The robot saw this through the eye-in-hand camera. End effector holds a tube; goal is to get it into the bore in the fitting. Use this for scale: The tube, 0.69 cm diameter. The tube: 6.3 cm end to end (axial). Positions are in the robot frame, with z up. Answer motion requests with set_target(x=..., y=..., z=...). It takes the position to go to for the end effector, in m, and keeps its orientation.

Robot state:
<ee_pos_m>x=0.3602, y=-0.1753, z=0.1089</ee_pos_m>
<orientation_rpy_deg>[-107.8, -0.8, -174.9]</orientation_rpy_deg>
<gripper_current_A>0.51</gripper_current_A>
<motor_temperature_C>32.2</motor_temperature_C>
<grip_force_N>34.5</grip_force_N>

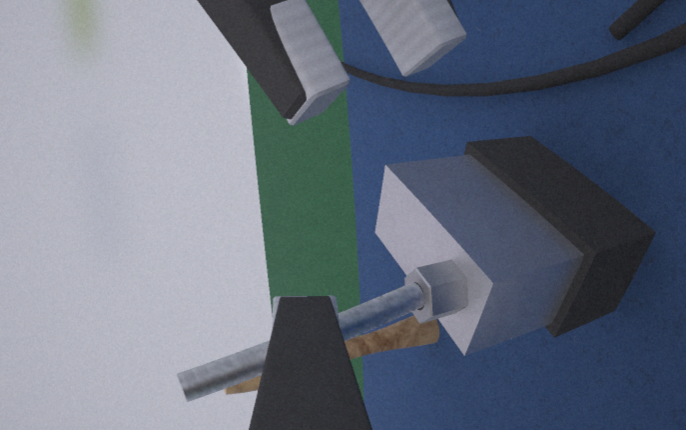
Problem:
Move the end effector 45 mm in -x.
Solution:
set_target(x=0.3152, y=-0.1753, z=0.1089)
